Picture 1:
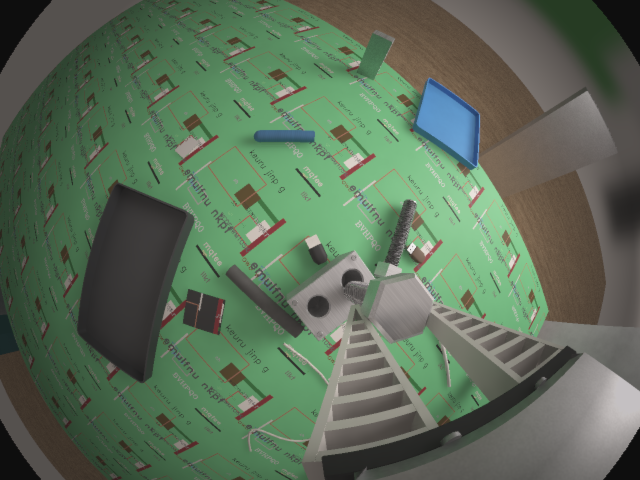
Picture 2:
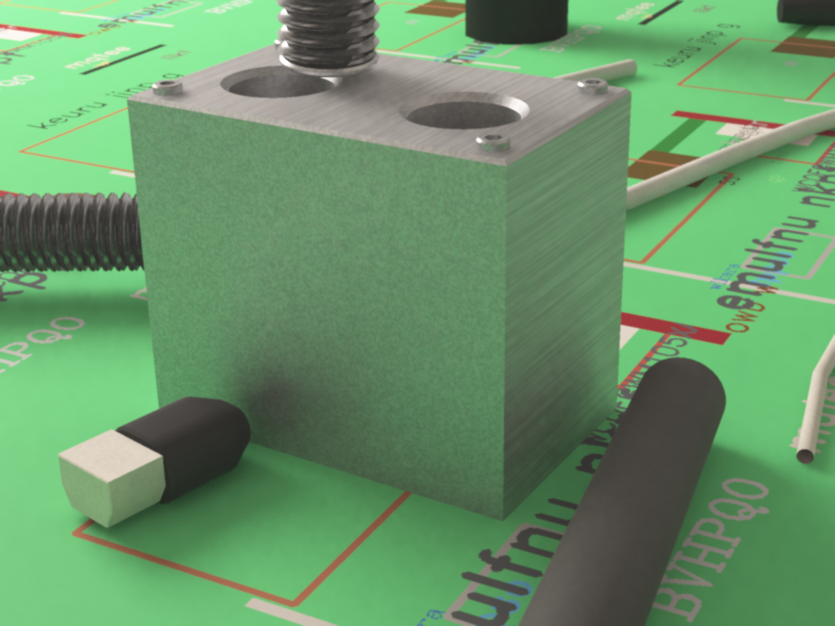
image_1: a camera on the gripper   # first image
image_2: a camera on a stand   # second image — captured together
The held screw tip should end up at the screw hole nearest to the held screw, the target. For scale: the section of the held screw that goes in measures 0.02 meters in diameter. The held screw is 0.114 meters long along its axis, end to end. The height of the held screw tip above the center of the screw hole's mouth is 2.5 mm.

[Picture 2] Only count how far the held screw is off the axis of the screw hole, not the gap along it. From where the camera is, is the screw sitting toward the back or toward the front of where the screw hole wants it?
back
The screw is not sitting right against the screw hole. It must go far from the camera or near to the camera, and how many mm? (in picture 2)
Near to the camera, by 3 mm.
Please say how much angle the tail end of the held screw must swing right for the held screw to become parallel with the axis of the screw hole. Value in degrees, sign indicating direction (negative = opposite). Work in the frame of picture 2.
-1.5
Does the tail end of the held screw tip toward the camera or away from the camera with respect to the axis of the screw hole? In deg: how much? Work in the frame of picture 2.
Toward, 4.3 deg
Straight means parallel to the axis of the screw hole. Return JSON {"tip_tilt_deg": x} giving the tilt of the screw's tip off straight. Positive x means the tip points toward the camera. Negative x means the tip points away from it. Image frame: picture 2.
{"tip_tilt_deg": -4.3}
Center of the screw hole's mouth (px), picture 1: (352, 280)
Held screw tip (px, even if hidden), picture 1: (353, 291)
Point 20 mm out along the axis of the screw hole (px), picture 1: (358, 281)
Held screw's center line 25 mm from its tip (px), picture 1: (359, 293)
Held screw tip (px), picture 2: (329, 61)
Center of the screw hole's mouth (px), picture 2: (281, 81)
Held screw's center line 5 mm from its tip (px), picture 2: (328, 37)
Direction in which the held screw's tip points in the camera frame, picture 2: [-0.02, 0.88, 0.48]
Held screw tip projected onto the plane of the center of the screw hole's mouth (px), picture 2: (329, 74)
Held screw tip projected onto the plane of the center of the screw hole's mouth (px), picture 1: (352, 290)
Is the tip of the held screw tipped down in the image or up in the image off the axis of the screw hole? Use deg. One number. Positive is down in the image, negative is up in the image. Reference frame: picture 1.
-1.0
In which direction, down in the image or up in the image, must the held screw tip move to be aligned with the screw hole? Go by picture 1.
Up
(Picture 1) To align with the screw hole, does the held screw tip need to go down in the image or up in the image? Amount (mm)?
Up, 10 mm
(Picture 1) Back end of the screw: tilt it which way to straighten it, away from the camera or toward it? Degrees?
Away from the camera, 4.4°
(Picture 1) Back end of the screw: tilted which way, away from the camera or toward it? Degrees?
Toward the camera, 4.4°
